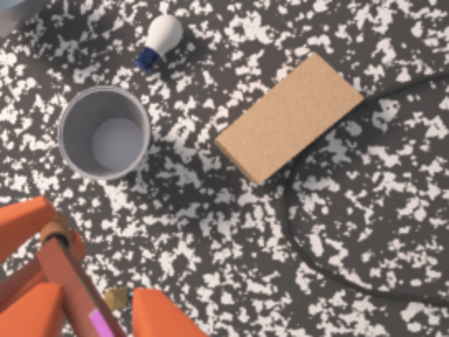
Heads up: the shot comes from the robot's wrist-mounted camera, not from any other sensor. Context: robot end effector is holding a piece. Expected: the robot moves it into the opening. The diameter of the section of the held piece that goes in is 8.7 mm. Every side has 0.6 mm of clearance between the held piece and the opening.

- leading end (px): (52,246)
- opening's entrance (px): (56,245)
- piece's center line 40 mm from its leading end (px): (91,316)
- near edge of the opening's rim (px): (55,233)
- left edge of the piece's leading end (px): (43,248)
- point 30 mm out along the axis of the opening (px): (61,284)
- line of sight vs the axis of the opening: 25°
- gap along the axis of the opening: 9 mm
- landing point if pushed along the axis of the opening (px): (51,236)
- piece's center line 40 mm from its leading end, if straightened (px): (58,310)
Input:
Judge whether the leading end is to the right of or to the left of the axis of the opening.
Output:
left
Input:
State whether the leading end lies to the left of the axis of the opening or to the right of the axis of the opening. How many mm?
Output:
left, 2 mm
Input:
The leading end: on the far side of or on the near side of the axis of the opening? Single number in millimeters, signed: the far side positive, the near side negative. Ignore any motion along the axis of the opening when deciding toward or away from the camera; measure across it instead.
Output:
-4
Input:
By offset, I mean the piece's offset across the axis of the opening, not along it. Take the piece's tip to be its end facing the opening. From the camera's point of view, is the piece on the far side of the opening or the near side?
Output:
The near side
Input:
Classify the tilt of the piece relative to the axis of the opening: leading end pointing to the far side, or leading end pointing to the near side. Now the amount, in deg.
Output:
near side, 6°
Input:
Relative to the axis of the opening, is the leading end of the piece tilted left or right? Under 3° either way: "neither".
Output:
left
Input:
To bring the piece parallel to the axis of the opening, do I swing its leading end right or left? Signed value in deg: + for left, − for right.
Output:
-13
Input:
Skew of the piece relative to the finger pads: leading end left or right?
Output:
left
